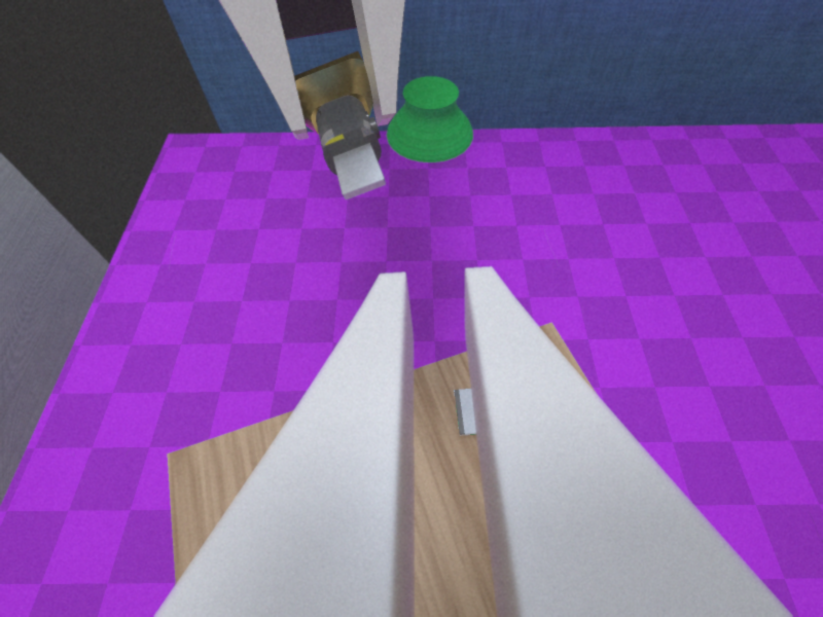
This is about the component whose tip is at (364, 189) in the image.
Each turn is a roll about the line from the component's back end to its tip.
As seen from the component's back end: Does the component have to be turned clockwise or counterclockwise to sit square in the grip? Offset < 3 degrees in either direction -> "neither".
counterclockwise
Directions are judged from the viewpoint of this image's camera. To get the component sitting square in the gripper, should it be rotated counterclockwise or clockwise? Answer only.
clockwise
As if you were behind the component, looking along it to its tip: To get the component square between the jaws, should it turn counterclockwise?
yes
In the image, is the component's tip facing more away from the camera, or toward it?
toward
